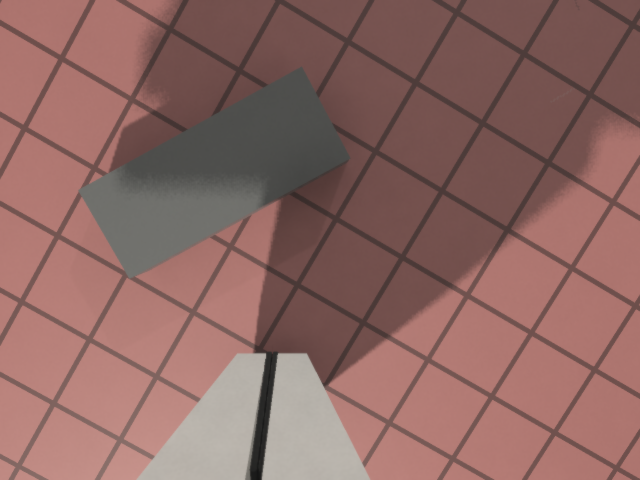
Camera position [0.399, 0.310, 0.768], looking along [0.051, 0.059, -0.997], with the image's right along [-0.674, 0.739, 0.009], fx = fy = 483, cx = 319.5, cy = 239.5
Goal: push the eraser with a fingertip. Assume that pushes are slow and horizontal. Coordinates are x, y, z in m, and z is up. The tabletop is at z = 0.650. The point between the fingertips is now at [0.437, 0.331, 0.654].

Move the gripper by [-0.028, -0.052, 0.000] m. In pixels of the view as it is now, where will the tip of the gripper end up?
[186, 145]

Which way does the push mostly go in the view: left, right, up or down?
up

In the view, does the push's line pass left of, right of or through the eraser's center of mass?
Left of it

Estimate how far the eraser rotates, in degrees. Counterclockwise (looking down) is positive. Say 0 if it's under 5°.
-29
